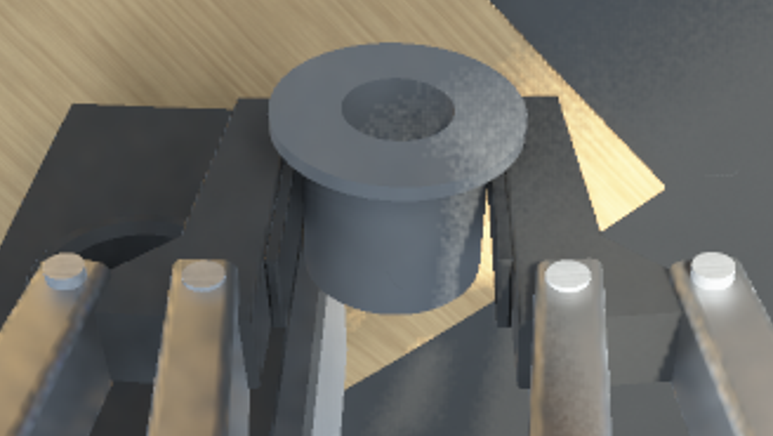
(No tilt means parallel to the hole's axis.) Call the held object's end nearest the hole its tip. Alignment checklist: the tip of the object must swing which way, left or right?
right
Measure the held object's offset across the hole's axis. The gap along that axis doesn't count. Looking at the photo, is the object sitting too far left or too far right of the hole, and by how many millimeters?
Too far right, 34.9 mm
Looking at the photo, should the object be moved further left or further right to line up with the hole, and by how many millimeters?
Further left, 34.9 mm
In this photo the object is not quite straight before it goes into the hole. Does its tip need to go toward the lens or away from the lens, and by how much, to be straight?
Toward the lens, 3°
